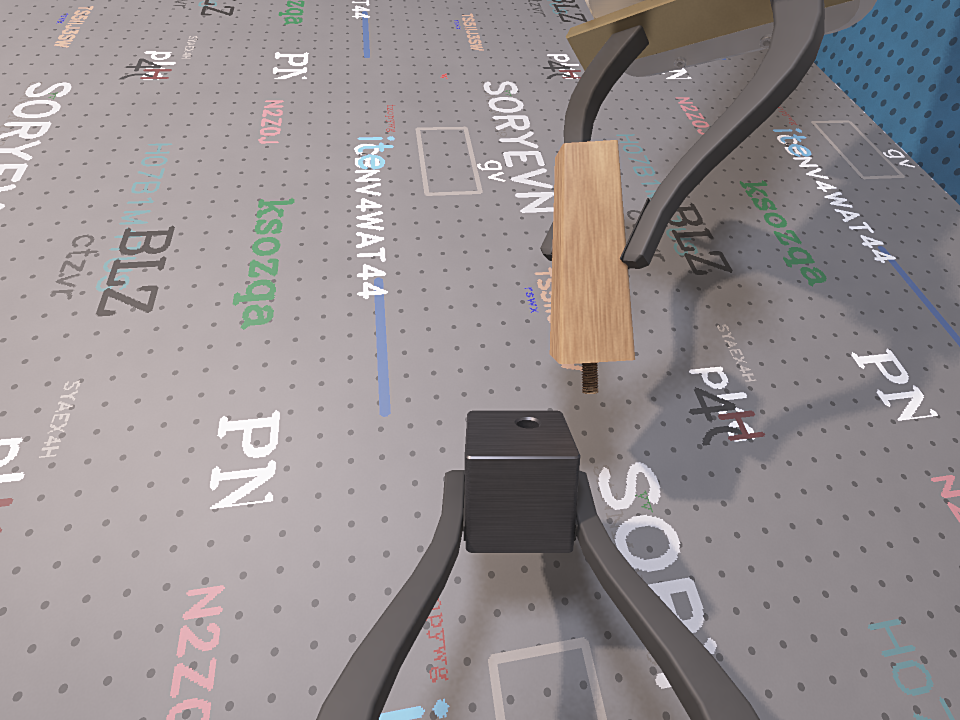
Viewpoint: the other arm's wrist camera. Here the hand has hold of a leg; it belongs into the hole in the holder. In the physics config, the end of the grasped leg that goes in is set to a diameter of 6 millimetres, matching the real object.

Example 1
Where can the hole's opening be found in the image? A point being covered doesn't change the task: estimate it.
[527, 422]
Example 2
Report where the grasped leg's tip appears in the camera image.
[590, 392]
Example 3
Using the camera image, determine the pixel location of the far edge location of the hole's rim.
[528, 417]
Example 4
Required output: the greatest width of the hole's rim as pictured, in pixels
22
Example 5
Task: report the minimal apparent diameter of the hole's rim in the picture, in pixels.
10
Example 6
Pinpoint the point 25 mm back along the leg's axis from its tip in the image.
[588, 323]
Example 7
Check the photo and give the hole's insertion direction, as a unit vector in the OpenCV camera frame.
[0.00, 0.95, 0.30]
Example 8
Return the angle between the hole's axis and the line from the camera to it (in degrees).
65
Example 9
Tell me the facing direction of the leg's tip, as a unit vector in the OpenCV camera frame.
[0.06, 0.99, 0.15]
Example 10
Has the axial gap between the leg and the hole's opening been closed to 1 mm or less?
yes
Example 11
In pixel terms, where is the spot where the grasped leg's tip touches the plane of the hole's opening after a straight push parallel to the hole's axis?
[590, 394]
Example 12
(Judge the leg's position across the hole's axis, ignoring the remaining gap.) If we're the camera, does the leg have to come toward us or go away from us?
toward us
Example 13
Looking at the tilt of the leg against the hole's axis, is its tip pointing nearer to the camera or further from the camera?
nearer
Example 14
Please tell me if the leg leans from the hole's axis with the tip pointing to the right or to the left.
right
